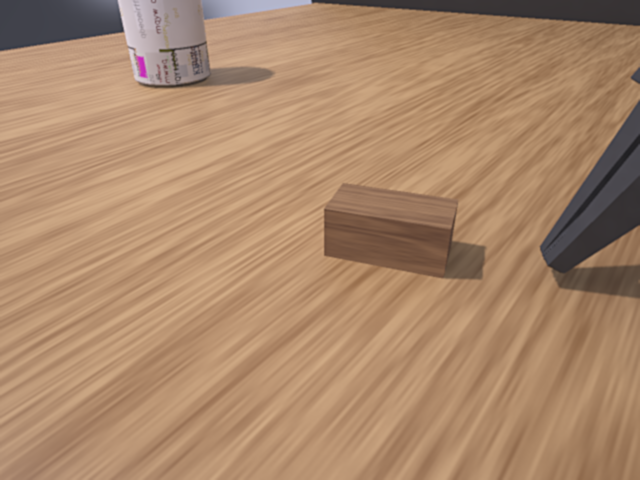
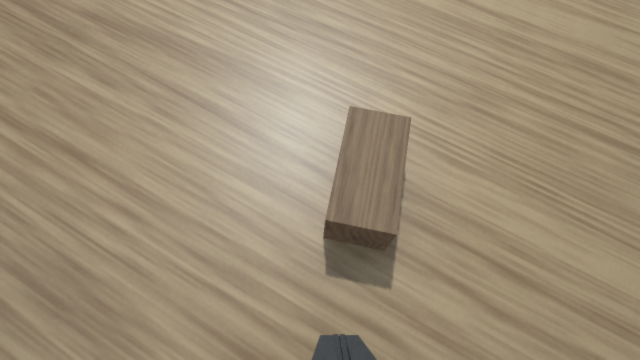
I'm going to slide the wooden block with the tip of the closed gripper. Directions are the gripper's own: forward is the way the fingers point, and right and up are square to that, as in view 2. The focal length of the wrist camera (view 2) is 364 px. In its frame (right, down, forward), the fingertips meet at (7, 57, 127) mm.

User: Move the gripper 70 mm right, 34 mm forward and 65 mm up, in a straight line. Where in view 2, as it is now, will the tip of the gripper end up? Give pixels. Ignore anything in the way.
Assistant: (493, 159)

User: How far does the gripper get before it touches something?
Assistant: All the way
